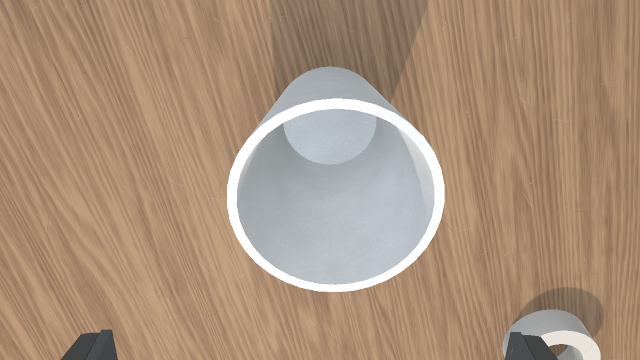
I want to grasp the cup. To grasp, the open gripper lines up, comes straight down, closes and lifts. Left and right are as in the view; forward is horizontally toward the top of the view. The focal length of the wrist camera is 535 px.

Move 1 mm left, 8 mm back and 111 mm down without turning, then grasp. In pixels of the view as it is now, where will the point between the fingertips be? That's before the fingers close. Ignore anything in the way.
(312, 171)

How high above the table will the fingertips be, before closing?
63 mm

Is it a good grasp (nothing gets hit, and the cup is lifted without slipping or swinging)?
No
